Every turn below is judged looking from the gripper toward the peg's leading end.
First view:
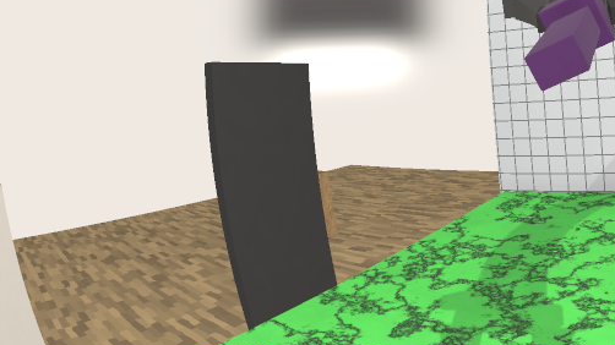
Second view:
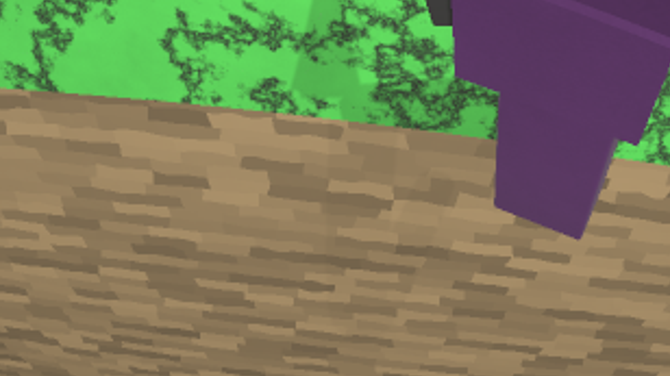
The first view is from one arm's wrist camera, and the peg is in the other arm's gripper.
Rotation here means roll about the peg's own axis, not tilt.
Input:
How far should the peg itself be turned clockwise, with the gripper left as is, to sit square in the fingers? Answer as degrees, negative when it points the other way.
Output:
-20.7
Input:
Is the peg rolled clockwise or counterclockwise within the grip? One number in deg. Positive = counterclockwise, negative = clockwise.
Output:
-20.7
